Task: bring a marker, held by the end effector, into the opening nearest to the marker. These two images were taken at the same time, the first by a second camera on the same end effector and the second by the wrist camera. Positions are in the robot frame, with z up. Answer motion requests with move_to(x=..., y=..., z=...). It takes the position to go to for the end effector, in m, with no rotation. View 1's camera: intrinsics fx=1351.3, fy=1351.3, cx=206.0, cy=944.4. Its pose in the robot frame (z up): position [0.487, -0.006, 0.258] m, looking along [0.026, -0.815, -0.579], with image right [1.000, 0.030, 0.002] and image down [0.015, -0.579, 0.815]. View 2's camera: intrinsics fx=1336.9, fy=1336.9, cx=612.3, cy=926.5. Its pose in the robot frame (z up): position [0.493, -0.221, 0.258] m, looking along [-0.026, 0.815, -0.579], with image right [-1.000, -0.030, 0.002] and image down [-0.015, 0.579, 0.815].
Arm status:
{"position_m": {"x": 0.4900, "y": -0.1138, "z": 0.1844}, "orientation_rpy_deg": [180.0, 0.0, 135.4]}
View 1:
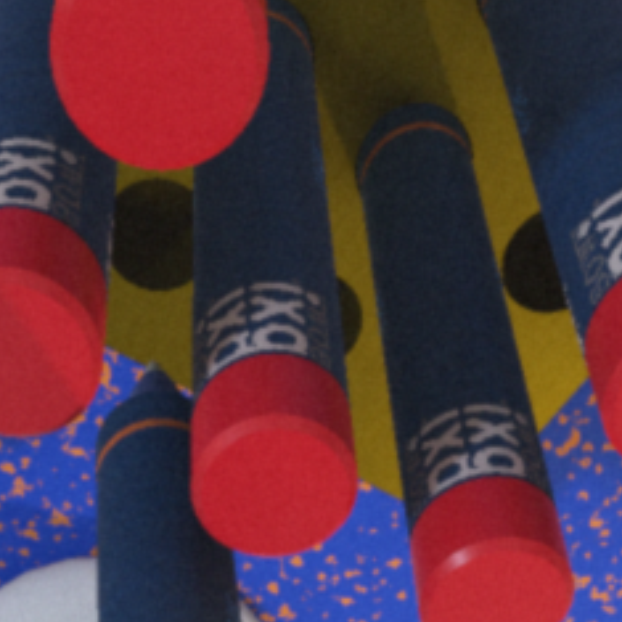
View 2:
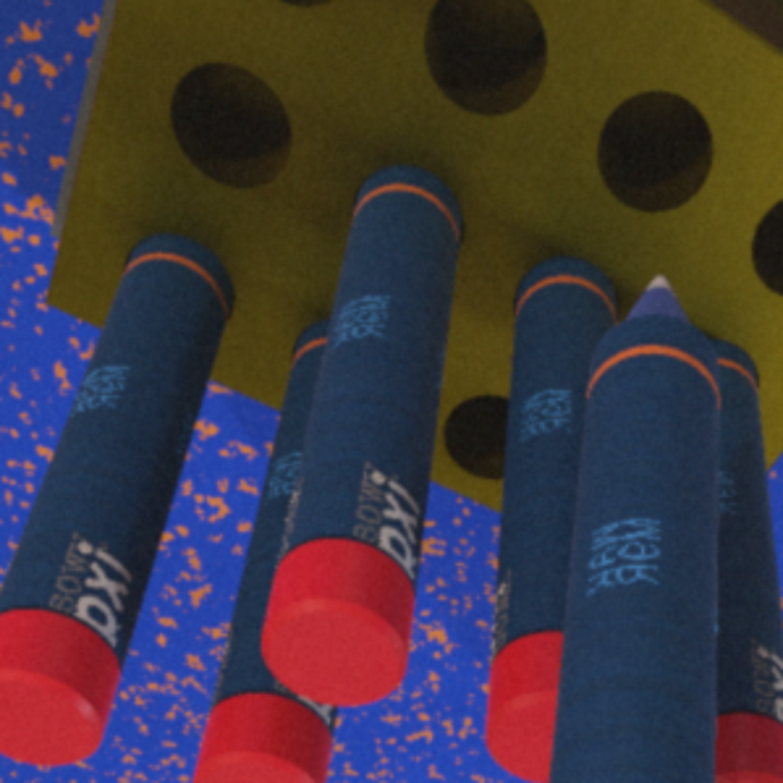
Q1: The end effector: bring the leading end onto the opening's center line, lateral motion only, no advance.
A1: move_to(x=0.4899, y=-0.1139, z=0.1844)

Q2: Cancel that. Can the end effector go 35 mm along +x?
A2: move_to(x=0.5250, y=-0.1138, z=0.1844)
